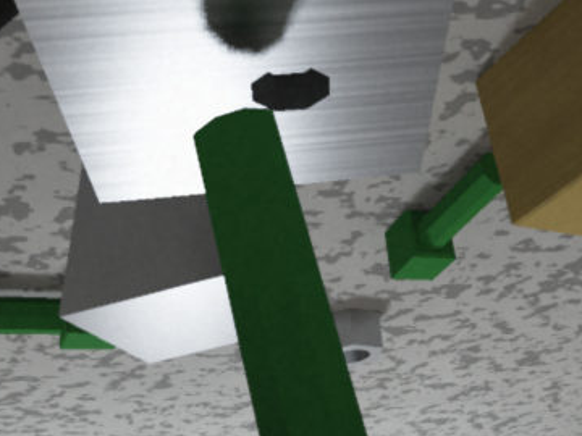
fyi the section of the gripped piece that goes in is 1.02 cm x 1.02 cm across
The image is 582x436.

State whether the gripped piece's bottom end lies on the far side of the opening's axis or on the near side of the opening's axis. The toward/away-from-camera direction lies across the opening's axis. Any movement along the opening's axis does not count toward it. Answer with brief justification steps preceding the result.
Leading end at x=233, y=125, opening at x=290, y=89
Gap along the axis ≈ 6.5 mm
Pushed straight in, it lands at x=233, y=81
Its miss has a component of 11.6 px to the near side
Scale that way ≈ 4.23 px/mm
Offset = 11.6 / 4.23 = 2.7 mm
=> Near side

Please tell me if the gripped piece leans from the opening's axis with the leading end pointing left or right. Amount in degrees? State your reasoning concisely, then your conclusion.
Leading end at x=233, y=125
30 mm back along its center line: x=301, y=390
If it were straight, that would be at x=233, y=397
The difference has a component of 69.1 px right
At about 10.04 px/mm, that's 69.1 / 10.04 = 6.9 mm
Its rear end leans asin(6.9 / 30) = 13° that way, so its leading end points left
=> 13 deg left

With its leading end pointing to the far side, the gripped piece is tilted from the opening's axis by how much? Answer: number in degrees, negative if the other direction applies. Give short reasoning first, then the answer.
If it were straight, the gripped piece would be seen about 59° from end-on
It's seen about 69° from end-on
Its rear end leans 69 - 59 = 10° to the far side, so its leading end points to the near side
=> -10
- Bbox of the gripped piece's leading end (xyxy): [196, 107, 269, 142]
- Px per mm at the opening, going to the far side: 4.1
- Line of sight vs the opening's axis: 57 deg
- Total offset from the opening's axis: 8.0 mm
